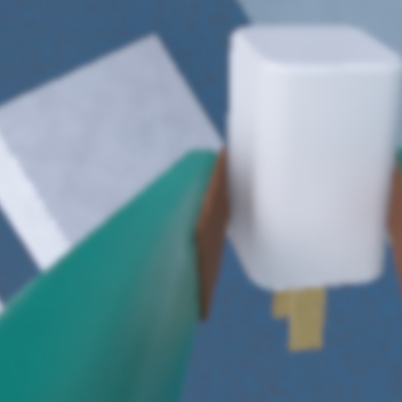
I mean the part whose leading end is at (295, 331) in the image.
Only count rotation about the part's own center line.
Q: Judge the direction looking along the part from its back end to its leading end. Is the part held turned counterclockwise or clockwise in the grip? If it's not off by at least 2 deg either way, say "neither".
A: counterclockwise

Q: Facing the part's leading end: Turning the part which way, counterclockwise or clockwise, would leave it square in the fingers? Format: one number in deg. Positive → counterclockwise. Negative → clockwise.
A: 17
